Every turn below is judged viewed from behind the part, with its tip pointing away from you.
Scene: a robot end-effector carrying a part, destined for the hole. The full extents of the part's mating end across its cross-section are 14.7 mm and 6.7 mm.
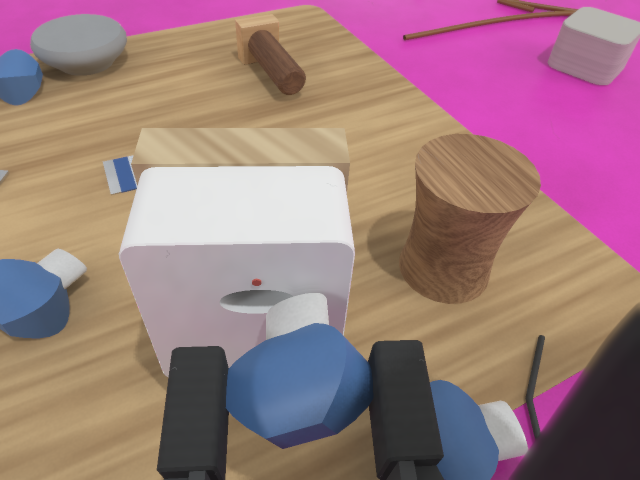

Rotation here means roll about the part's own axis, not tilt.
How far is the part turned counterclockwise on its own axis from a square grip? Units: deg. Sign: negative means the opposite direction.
29.7

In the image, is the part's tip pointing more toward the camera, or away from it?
away
